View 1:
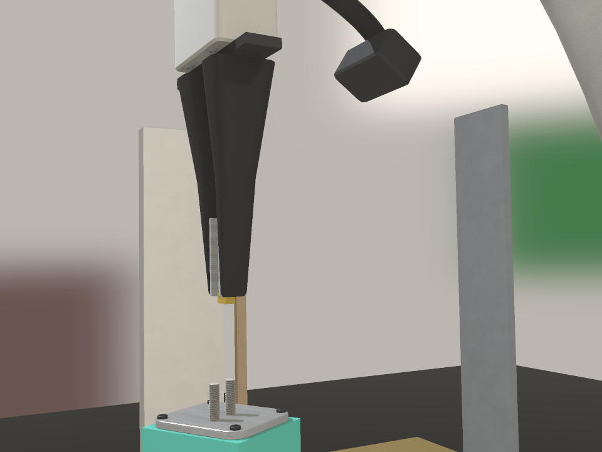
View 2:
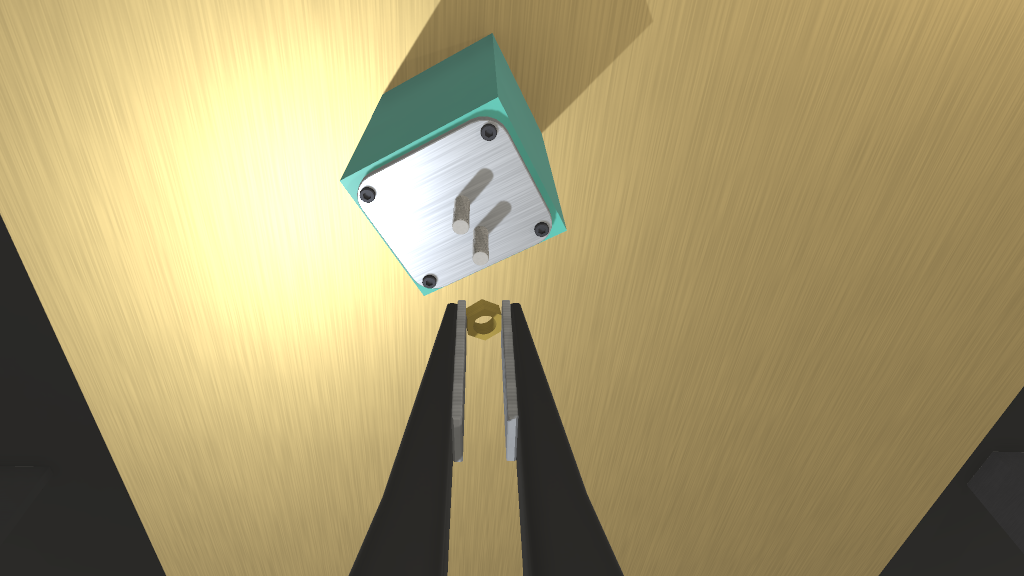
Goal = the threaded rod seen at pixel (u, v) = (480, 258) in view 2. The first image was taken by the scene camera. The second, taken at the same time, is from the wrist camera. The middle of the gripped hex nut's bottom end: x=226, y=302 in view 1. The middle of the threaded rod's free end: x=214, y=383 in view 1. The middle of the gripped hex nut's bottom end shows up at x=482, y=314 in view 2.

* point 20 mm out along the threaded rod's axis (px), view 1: x=213, y=346
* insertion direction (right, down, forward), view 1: [0.02, 1.00, -0.05]
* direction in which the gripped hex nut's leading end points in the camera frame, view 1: [-0.05, 1.00, 0.08]
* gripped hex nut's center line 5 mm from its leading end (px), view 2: x=484, y=324
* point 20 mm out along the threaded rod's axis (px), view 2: x=480, y=290
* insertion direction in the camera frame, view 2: [-0.05, -0.56, 0.83]
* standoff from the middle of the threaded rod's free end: 43.3 mm
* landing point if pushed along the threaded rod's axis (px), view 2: x=481, y=240
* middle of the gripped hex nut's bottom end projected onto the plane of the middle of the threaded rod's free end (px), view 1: x=227, y=382
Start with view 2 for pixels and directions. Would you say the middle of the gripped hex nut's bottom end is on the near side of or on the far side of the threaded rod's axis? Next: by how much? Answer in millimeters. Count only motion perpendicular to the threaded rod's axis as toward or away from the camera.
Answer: 7.6 mm to the near side
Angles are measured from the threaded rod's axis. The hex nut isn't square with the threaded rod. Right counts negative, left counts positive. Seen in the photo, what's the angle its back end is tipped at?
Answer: -8°
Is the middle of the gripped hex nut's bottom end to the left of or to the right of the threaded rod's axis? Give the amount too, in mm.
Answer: 0.4 mm right
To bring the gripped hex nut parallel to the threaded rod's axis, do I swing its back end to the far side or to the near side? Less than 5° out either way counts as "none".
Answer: none
